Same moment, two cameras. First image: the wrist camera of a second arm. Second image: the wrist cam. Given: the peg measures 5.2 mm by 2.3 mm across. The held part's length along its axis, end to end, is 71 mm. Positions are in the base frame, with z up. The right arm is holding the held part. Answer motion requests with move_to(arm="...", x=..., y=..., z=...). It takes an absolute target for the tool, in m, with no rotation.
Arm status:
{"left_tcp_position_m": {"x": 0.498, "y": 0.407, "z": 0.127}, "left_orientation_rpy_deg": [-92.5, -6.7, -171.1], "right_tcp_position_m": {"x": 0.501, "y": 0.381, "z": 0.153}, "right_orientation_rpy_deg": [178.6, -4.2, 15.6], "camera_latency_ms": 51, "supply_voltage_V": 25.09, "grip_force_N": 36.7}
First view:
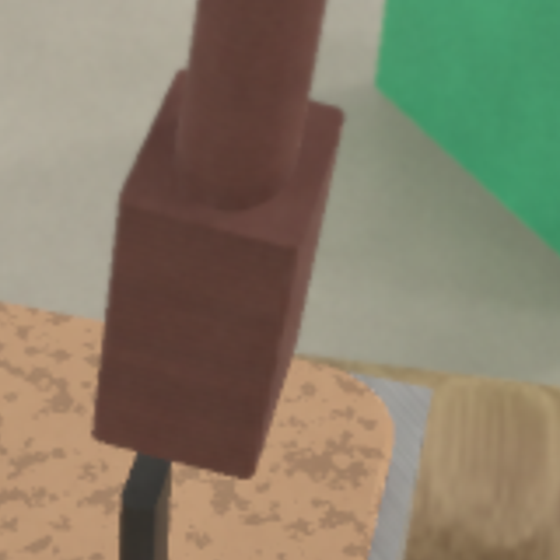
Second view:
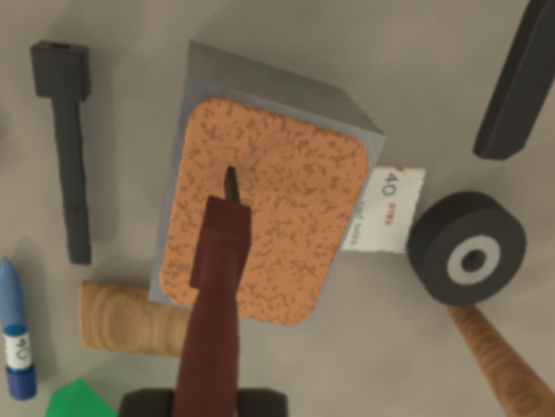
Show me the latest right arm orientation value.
[178.6, -4.2, 15.6]
